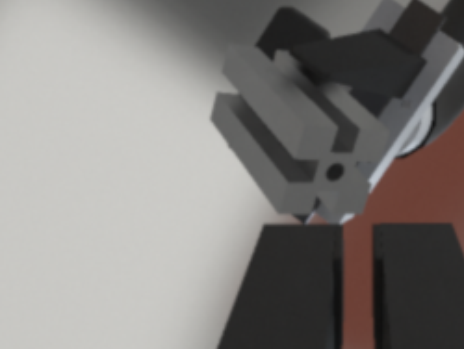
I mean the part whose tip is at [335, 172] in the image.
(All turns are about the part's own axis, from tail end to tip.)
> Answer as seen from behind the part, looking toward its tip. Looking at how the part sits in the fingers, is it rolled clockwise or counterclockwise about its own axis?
clockwise

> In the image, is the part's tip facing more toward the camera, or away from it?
toward

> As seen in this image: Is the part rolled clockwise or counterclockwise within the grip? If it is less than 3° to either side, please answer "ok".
counterclockwise

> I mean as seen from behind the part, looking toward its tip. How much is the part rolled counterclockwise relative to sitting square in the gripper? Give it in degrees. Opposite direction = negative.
-19.6

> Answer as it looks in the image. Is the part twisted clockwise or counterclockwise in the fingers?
counterclockwise
